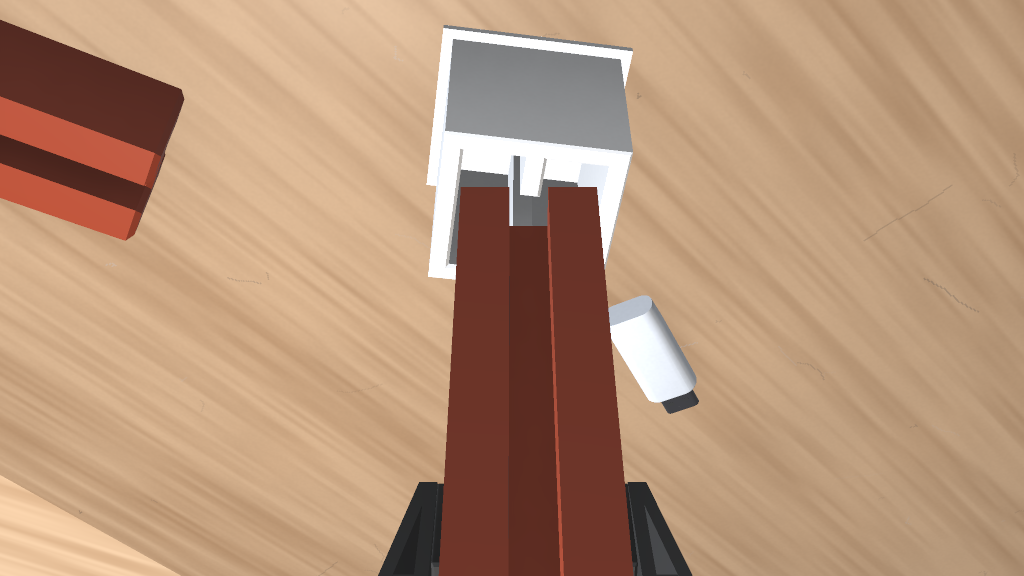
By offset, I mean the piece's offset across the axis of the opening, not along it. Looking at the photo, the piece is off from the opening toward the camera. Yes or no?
Yes
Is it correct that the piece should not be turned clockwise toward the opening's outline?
No
